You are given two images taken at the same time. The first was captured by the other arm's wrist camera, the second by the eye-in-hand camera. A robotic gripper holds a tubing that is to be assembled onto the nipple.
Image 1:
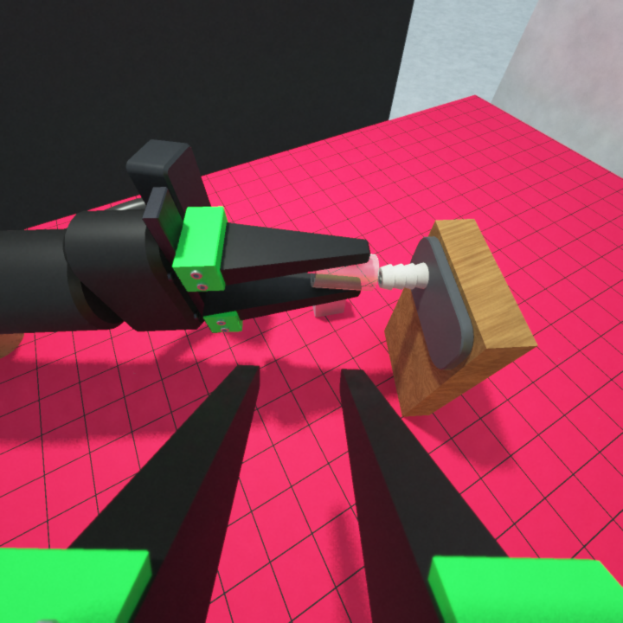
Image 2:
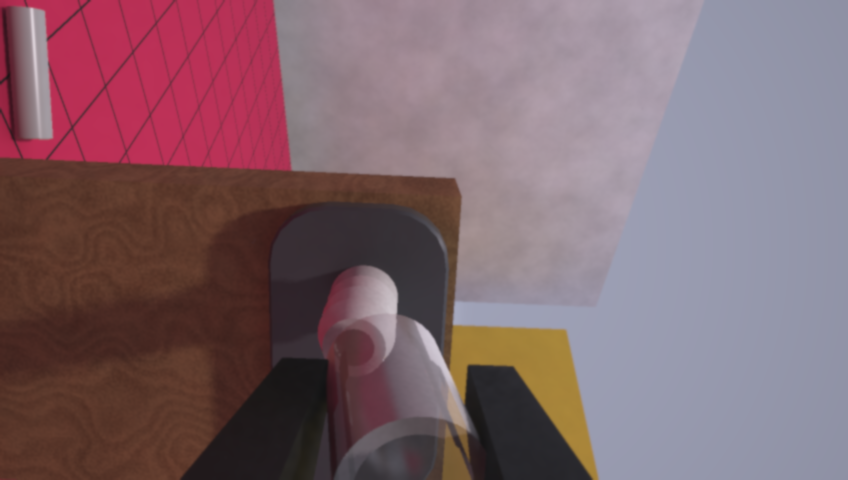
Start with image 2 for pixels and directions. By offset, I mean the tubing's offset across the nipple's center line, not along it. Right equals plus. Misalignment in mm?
5 mm
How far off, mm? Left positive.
-5 mm
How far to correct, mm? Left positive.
5 mm
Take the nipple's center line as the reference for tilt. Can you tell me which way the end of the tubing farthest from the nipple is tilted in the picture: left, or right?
Right
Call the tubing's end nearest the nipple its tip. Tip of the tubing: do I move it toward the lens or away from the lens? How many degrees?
Toward the lens, 2°
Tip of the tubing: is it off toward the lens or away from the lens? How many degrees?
Away from the lens, 2°
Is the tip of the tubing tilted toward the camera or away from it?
away
